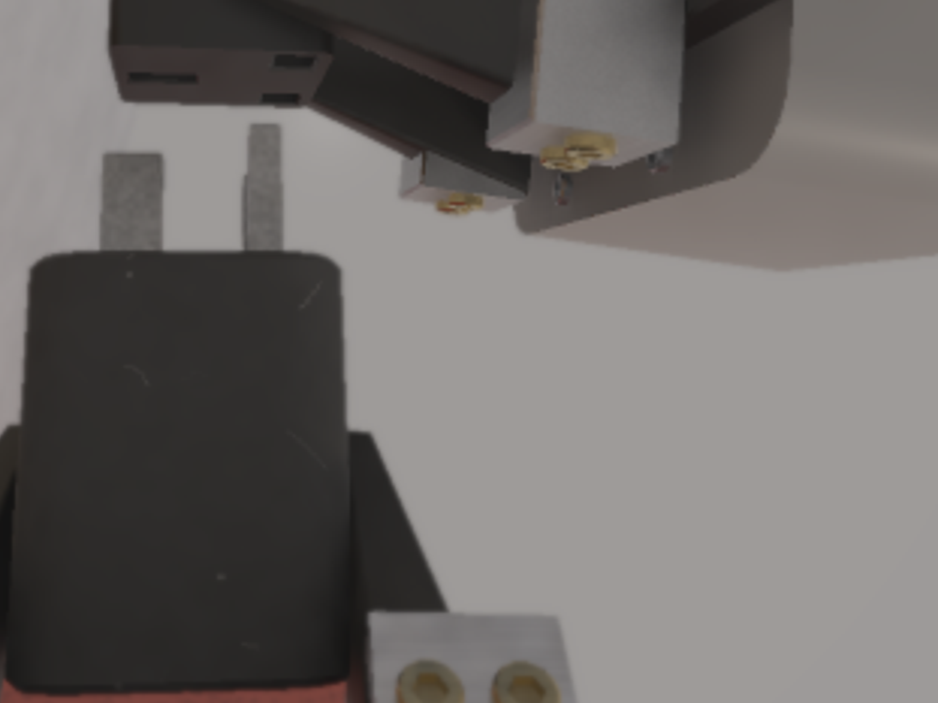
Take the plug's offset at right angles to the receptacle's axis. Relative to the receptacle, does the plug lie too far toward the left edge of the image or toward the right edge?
It lies too far toward the left edge.
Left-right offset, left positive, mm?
3.5 mm
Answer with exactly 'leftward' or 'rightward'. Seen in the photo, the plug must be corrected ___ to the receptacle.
rightward
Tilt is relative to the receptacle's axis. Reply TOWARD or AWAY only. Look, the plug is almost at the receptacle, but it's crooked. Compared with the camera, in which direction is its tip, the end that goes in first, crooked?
AWAY
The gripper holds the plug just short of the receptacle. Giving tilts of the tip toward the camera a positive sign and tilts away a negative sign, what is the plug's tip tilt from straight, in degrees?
-8°
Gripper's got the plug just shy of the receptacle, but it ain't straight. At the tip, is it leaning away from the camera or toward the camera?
Away
